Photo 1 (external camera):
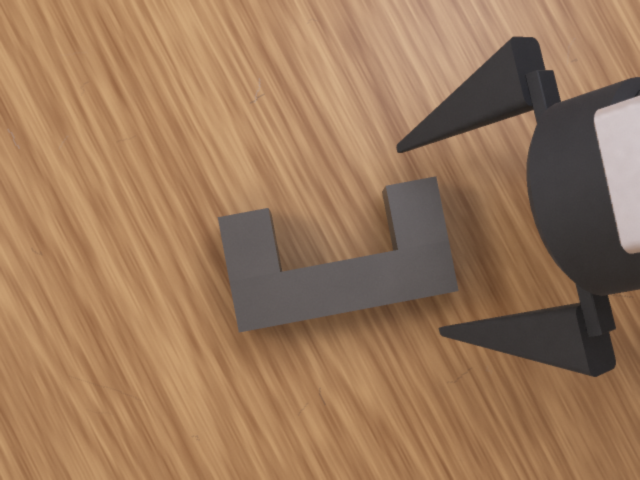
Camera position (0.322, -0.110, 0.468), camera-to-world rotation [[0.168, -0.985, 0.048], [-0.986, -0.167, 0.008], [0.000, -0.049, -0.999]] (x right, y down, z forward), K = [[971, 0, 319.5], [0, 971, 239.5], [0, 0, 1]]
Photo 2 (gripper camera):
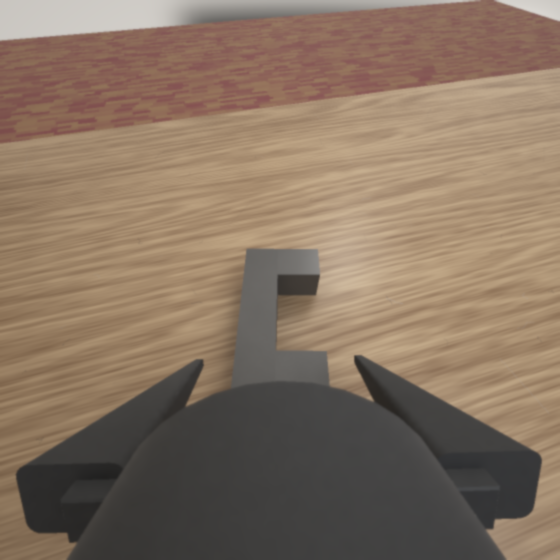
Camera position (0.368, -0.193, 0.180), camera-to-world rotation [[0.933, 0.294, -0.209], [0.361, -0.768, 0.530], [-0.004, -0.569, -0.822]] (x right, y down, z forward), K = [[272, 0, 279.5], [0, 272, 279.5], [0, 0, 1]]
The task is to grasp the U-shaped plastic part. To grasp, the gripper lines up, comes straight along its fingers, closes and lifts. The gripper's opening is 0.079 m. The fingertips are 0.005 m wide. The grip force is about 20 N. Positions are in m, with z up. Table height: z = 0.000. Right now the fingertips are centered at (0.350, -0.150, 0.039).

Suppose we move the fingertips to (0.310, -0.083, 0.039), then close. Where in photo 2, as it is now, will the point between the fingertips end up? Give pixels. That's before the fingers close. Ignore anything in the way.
(259, 249)

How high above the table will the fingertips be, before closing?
0.039 m

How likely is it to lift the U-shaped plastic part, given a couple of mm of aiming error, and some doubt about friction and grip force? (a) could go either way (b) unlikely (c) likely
b
